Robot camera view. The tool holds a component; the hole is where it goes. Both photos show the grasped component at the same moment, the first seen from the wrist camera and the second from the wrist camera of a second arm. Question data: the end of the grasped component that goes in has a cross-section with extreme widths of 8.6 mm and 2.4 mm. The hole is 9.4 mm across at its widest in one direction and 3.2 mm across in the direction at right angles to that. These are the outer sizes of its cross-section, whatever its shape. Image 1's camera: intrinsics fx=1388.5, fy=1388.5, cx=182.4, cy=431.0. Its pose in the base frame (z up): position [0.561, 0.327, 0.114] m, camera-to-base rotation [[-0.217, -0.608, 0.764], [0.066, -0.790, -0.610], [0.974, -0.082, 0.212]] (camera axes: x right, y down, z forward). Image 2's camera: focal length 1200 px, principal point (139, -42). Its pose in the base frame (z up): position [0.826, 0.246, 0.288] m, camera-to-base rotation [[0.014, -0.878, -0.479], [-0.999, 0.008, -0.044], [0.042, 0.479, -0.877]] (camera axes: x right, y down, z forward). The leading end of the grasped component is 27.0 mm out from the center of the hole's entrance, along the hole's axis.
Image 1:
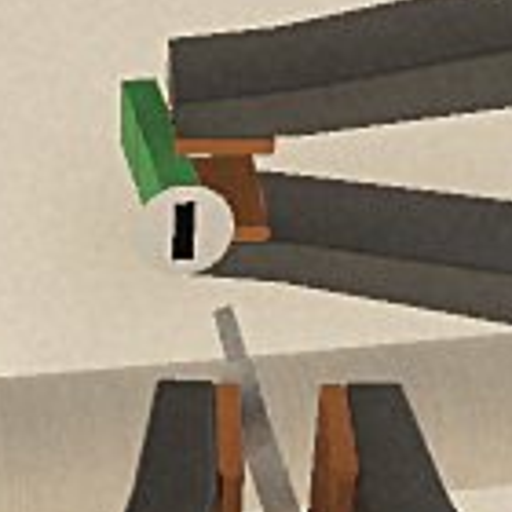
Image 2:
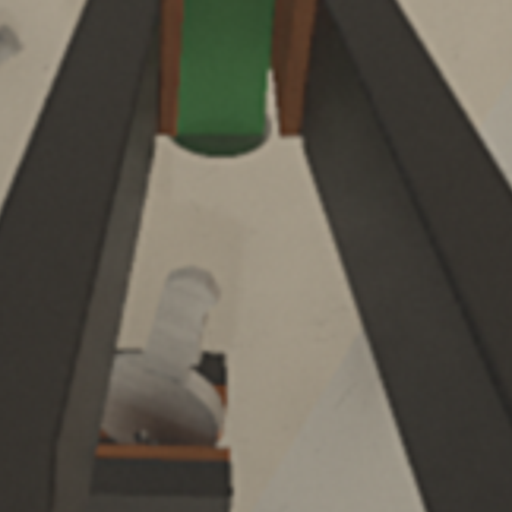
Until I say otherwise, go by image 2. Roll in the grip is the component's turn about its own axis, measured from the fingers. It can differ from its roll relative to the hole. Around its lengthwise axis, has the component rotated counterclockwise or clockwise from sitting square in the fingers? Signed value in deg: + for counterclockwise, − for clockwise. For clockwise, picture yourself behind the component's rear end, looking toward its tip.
19
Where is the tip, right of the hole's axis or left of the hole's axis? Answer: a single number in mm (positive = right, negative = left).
-1.2
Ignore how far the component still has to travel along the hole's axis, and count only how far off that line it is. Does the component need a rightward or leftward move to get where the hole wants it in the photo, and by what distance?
Rightward, 1.2 mm
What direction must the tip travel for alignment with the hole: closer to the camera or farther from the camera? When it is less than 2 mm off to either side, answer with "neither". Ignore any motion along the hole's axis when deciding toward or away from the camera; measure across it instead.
neither
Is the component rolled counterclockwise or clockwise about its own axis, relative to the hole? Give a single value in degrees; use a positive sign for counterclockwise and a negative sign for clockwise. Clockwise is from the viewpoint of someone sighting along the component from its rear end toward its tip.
18
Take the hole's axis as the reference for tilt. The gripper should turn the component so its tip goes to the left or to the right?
So the tip goes to the left.
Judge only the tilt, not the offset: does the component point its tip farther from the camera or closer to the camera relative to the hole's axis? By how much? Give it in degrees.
closer, 5 degrees
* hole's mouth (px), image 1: (183, 231)
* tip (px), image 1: (229, 327)
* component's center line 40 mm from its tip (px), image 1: (275, 490)
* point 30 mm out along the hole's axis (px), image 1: (229, 349)
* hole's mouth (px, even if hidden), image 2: (217, 122)
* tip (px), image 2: (199, 274)
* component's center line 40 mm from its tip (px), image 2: (148, 431)
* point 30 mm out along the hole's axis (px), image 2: (207, 286)
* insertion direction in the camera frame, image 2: [0.02, -0.86, -0.50]
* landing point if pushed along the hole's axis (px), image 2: (207, 125)
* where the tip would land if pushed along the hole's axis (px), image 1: (188, 222)
